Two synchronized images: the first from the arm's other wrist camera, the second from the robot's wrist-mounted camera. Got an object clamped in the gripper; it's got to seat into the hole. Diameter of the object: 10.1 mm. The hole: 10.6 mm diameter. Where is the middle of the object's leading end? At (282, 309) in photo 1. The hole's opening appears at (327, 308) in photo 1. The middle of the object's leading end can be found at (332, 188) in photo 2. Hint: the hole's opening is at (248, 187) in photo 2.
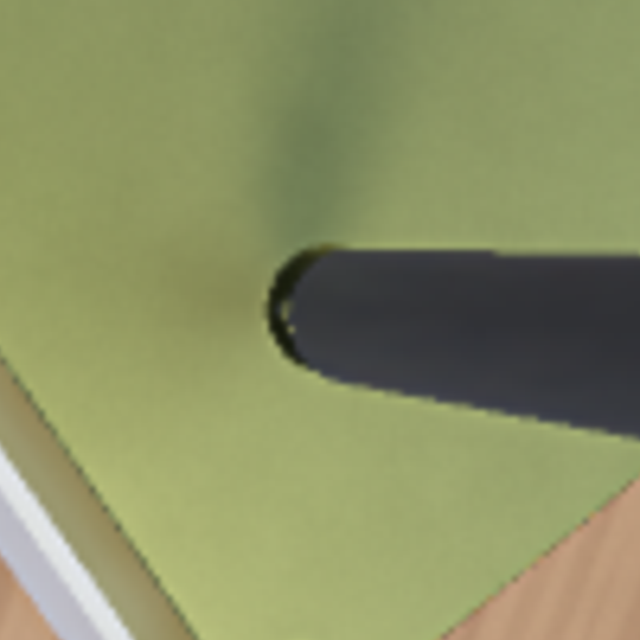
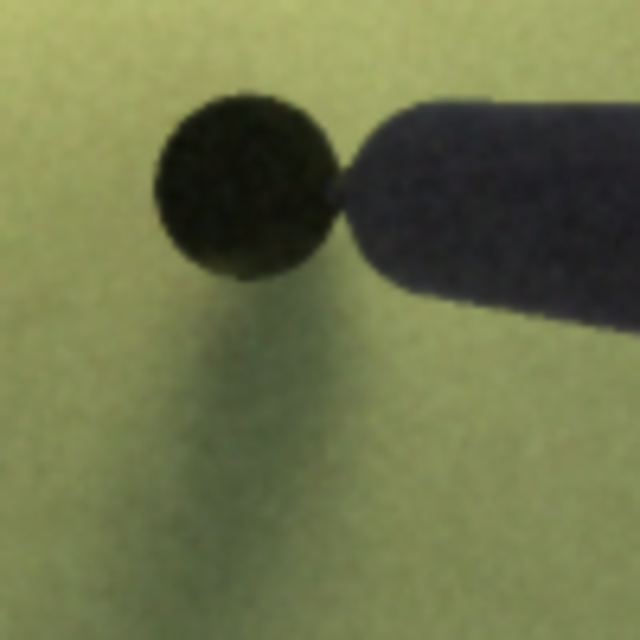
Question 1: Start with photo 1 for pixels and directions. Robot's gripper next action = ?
Shift the object 4 mm away from the camera. Then slide it straight in.
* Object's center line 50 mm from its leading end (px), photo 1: (520, 334)
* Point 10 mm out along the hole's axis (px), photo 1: (367, 312)
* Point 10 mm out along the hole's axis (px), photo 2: (303, 193)
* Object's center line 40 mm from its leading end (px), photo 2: (622, 217)
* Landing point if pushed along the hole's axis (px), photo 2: (325, 187)
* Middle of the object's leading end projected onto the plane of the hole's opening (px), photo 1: (277, 308)
